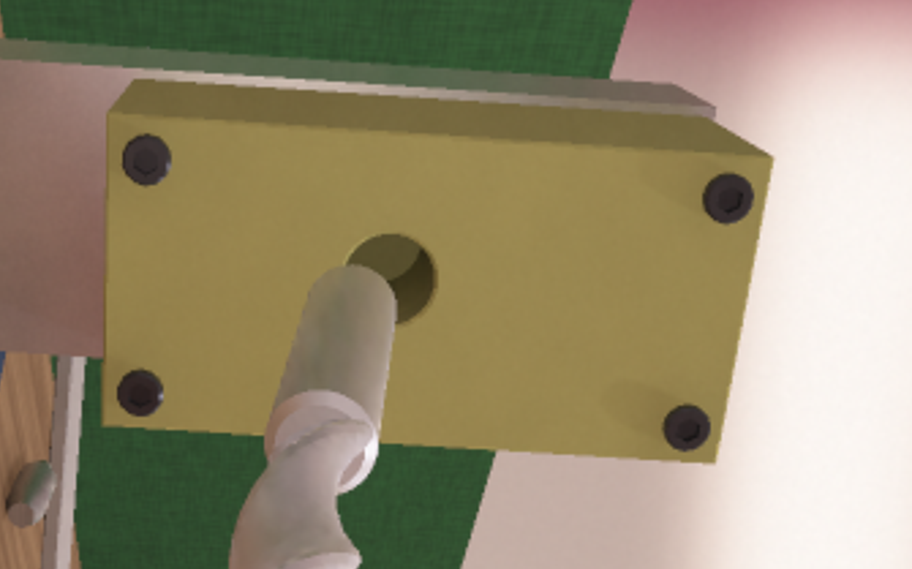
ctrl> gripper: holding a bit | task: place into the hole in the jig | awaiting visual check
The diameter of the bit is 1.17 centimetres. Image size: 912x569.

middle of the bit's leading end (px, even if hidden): (351, 307)
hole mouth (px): (388, 280)
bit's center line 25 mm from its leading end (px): (336, 372)
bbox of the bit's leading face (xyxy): [315, 271, 387, 342]
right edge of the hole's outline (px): (434, 281)
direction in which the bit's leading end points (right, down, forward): [0.11, -0.47, 0.87]
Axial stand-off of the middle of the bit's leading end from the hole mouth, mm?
Unclear when looking along the axis: probably 0 to 19 mm. A side view would help.
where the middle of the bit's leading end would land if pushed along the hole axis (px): (348, 280)
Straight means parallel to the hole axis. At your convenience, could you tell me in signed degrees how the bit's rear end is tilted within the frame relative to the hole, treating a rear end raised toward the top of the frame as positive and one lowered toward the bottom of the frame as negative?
-3°
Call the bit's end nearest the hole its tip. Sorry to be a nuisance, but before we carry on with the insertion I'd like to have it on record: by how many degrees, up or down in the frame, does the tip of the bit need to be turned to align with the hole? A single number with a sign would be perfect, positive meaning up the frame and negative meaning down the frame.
-3°
